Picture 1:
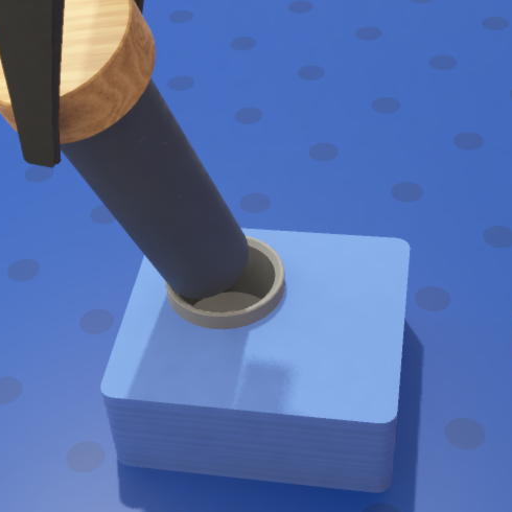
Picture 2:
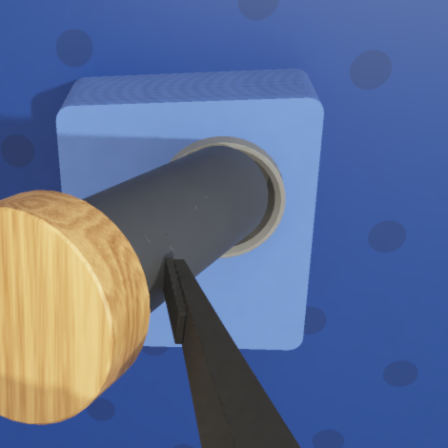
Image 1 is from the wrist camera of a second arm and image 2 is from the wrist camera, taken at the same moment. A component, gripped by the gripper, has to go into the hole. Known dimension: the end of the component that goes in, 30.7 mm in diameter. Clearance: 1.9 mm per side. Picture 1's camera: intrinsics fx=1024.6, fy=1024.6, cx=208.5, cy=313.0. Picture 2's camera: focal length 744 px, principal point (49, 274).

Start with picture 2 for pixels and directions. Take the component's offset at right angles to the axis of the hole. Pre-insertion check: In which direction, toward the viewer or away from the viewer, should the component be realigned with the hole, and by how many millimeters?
Away from the viewer, 6 mm
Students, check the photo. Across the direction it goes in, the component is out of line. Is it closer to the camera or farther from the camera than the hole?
Closer
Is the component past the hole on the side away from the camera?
No
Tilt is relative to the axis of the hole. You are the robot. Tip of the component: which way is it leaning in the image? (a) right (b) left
a
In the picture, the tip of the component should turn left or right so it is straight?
left
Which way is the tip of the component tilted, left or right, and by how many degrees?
Right, 19 degrees
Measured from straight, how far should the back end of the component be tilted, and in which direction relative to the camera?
13°, away from the camera
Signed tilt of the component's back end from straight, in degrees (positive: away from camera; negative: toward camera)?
-13°
